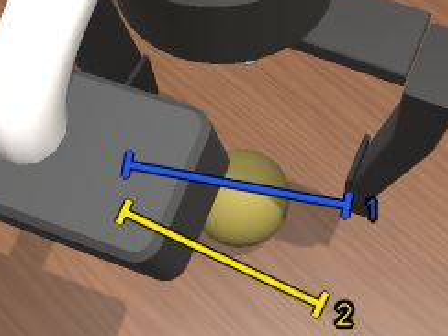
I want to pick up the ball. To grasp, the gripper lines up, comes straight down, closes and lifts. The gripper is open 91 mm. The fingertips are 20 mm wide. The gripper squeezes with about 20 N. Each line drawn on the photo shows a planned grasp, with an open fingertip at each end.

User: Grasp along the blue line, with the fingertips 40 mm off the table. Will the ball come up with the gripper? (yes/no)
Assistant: no
